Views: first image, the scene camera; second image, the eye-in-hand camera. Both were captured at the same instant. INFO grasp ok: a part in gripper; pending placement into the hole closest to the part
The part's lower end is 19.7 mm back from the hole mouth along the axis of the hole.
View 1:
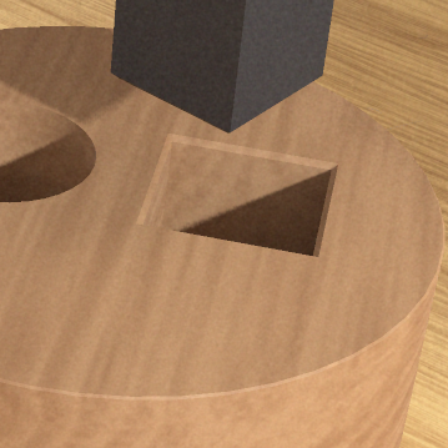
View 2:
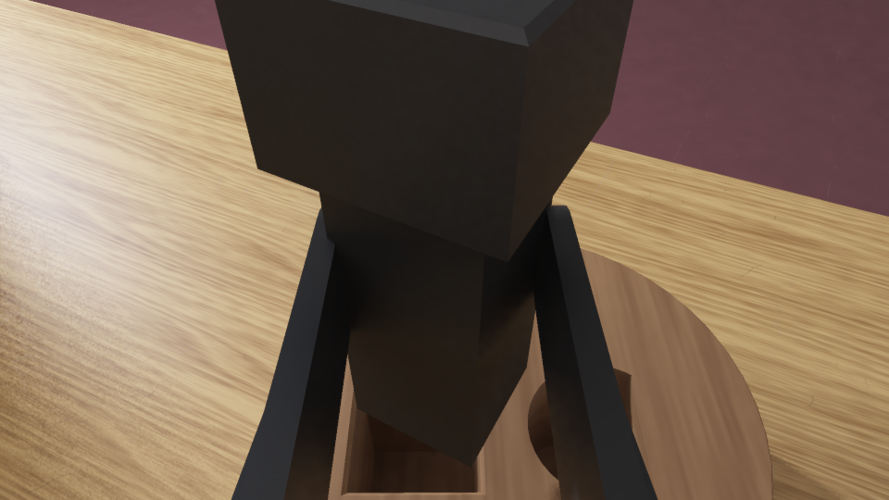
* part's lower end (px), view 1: (216, 80)
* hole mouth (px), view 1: (240, 192)
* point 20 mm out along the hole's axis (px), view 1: (255, 91)
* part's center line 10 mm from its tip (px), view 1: (222, 28)
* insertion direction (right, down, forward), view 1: [-0.08, 0.79, 0.60]
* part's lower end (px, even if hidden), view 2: (444, 391)
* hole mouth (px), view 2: (415, 428)
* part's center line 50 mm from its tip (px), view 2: (444, 201)
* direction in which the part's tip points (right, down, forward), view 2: [0.00, 0.73, 0.68]
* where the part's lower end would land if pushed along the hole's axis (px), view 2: (445, 437)
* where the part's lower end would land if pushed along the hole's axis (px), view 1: (203, 179)
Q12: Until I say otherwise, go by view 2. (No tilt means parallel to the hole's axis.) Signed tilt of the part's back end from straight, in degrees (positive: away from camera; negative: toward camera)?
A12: +2.2°
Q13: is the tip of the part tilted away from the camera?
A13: no
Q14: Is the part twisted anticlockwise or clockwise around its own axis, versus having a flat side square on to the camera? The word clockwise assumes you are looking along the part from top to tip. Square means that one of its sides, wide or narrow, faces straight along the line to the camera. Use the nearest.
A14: clockwise
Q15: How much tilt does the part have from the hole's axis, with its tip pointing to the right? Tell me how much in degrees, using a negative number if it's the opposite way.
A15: -1.0
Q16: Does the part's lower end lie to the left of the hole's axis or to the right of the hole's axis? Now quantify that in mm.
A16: right, 6.8 mm
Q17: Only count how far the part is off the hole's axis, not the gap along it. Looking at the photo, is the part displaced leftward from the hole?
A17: No
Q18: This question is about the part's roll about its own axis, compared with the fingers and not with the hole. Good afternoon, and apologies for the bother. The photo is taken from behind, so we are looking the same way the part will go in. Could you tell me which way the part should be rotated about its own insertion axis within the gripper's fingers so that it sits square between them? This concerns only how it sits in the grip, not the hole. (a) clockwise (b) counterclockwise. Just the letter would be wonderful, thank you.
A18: b
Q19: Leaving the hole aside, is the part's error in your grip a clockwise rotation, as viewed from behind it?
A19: Yes
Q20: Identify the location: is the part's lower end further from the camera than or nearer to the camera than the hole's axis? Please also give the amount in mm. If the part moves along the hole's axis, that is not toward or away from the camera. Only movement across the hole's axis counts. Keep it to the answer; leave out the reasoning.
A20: nearer, 2.7 mm
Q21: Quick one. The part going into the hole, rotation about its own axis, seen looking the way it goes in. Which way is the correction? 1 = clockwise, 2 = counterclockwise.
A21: 2
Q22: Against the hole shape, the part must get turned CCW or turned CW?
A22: CCW
